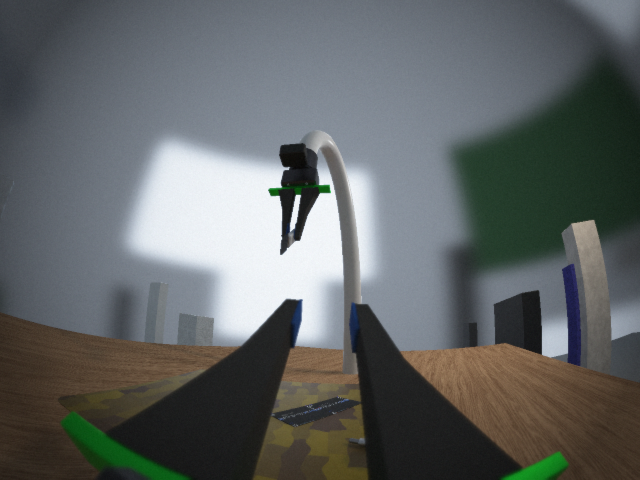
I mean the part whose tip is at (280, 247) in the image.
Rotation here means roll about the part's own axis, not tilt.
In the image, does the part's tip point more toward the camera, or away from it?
Toward

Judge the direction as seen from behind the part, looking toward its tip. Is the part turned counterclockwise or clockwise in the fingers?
Counterclockwise

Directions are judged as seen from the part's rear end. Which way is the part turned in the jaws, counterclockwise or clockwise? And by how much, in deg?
Counterclockwise, 10.6°
